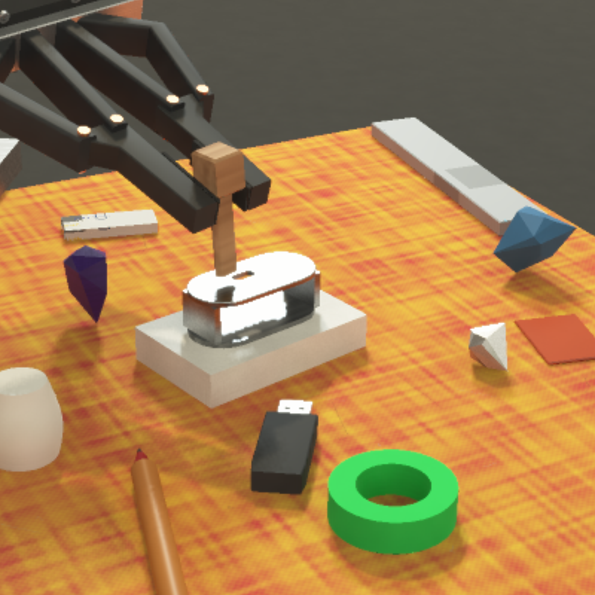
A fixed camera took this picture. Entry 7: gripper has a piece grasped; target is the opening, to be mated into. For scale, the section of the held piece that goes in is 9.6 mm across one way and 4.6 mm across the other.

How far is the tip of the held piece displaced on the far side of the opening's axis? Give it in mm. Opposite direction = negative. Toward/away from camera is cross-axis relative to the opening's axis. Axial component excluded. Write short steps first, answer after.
Leading end at [226, 272], opening at [243, 275]
Gap along the axis ≈ 3.9 mm
Pushed straight in, it lands at [226, 281]
Its miss has a component of 5.7 px toward the camera
Scale that way ≈ 1.13 px/mm
Offset = 5.7 / 1.13 = 5.0 mm
Answer: -5.0

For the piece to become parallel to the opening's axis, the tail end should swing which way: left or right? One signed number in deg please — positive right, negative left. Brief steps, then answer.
Leading end at [226, 272]
50 mm back along its center line: [217, 153]
If it were straight, that would be at [224, 150]
The difference has a component of 7.4 px left
At about 2.73 px/mm, that's 7.4 / 2.73 = 2.7 mm
Its tail end leans asin(2.7 / 50) = 3° that way, so its leading end points right
Answer: 3
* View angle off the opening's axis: 64 deg
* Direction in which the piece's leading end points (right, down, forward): [0.00, 0.88, 0.48]
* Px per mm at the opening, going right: 2.6
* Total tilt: 4 deg
